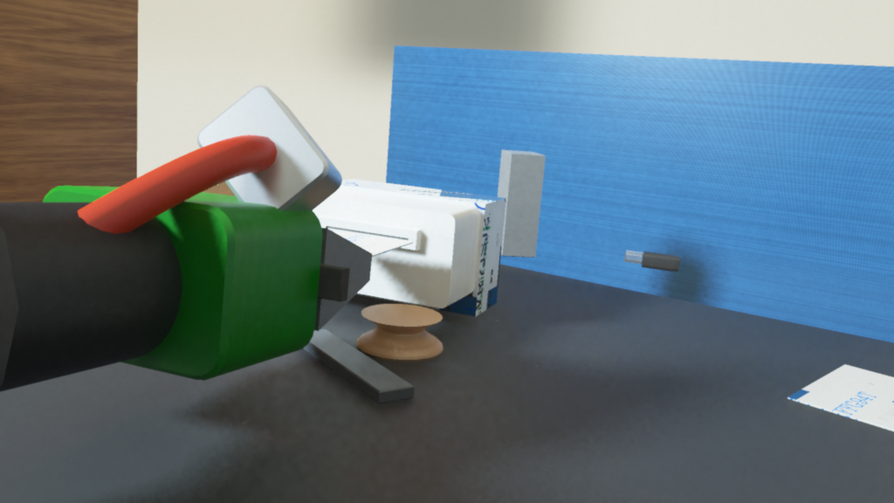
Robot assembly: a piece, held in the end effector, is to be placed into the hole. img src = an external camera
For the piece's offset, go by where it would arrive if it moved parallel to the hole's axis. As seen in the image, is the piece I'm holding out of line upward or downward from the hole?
downward
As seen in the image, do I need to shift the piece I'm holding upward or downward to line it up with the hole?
upward
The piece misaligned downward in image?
Yes
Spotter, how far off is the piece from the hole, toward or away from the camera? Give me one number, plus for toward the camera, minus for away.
+9.6 mm
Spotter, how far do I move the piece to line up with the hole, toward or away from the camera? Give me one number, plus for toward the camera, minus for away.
-9.6 mm
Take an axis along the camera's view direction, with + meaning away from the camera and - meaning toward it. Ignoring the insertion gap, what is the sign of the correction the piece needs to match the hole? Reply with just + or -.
+
